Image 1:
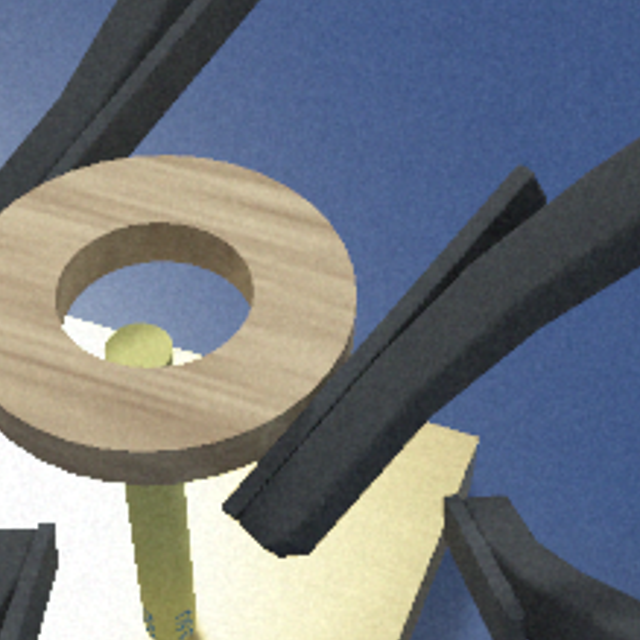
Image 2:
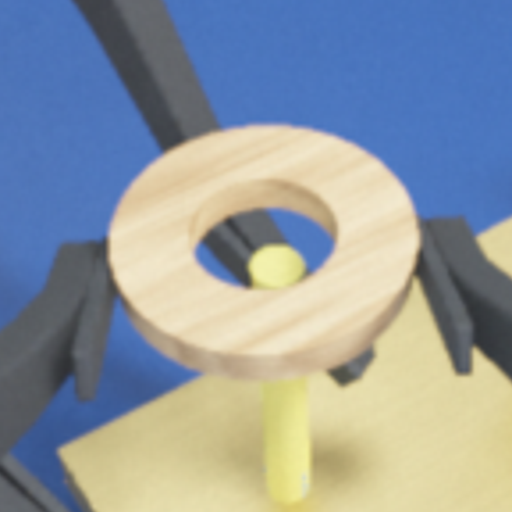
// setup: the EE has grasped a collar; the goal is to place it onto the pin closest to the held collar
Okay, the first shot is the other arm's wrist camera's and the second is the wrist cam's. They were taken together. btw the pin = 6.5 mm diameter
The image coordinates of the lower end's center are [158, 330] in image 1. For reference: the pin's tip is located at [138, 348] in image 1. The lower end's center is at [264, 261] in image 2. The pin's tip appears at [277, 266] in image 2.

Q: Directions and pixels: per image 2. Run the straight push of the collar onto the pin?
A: Yes. It's lined up and straight, so slide it straight on.
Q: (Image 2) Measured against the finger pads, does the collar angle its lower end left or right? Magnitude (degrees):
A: 0°
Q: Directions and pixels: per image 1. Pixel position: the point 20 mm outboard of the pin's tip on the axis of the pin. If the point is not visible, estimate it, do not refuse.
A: [119, 186]
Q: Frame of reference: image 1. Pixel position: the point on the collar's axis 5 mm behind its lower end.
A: [154, 292]
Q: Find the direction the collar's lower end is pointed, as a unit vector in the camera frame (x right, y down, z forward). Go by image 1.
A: [0.01, 0.56, 0.83]
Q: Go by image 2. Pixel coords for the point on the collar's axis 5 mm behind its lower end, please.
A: [263, 233]
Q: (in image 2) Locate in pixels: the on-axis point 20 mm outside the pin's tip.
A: [271, 147]
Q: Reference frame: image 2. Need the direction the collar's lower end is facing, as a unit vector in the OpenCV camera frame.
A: [0.03, 0.66, 0.75]
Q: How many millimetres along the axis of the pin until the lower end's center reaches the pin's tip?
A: 3 mm
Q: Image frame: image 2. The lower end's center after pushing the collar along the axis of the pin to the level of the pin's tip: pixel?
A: [265, 275]
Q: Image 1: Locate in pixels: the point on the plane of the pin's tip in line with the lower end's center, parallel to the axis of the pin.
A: [160, 350]
